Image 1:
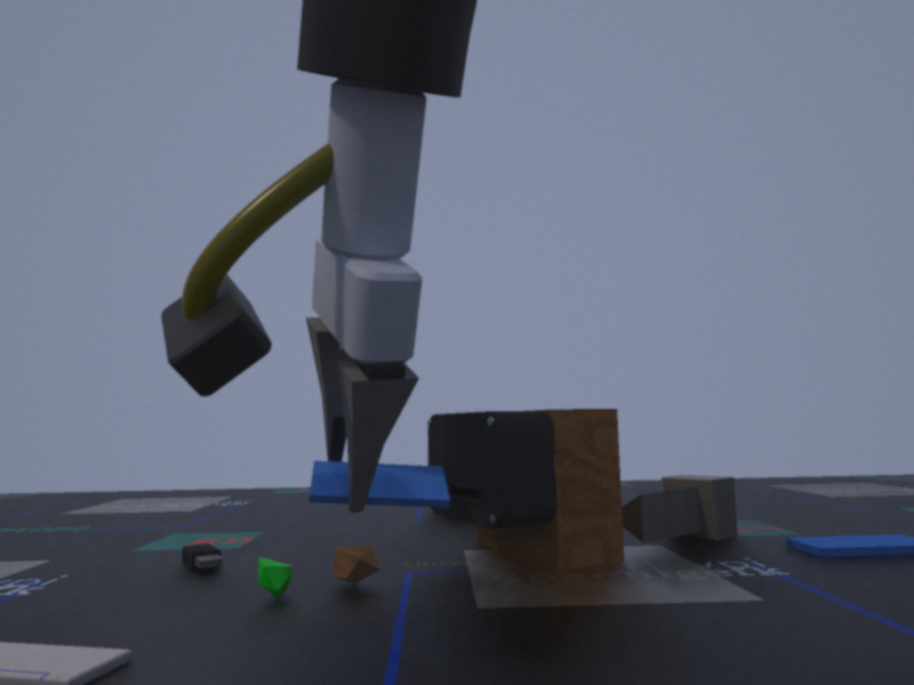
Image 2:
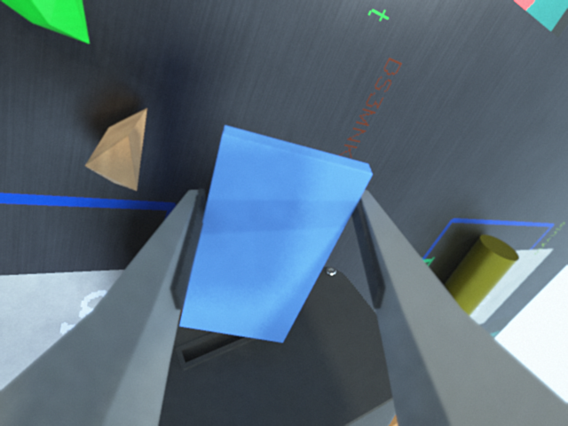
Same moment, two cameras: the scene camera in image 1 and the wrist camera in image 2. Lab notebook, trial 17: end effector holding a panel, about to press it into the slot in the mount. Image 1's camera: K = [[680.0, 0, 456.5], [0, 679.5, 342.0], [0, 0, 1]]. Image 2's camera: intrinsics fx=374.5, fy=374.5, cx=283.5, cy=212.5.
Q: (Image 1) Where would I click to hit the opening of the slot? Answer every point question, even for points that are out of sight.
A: (464, 493)

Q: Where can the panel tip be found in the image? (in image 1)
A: (445, 486)

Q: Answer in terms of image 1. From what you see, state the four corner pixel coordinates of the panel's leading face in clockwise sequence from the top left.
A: (442, 466), (450, 500), (449, 507), (441, 473)

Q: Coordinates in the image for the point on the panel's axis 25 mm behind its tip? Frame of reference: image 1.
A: (401, 484)

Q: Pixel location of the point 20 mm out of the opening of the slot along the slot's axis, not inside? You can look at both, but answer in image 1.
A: (432, 495)

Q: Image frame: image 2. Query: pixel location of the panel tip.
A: (233, 329)

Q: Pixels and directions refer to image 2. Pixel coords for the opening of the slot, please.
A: (231, 336)

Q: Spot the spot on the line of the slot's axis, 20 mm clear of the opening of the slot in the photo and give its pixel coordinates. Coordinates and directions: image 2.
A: (227, 305)

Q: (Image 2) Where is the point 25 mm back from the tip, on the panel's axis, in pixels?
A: (250, 283)

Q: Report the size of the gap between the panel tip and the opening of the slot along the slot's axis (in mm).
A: 11.7

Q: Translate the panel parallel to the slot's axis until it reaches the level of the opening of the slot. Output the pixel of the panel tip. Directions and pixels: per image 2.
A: (234, 346)

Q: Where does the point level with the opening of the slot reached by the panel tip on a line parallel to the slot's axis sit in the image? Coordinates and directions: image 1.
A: (464, 485)

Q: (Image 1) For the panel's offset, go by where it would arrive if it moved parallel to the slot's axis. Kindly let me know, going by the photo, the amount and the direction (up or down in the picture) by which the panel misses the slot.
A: Up, 4.4 mm

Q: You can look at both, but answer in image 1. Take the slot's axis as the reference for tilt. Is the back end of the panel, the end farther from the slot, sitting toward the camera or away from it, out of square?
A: Away from it

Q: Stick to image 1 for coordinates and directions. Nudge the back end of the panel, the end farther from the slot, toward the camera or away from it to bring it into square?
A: Toward the camera

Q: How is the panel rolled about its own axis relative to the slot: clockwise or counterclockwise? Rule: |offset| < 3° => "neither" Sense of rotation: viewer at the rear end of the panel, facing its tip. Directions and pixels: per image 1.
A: clockwise

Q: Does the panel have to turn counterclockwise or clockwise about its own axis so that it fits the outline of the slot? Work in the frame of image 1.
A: counterclockwise

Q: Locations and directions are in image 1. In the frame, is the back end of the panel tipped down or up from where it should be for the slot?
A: up

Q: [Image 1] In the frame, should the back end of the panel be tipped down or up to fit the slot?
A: down

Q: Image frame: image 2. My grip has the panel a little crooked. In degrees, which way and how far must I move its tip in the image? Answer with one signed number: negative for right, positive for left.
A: -15.6°

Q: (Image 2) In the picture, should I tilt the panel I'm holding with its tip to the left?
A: No
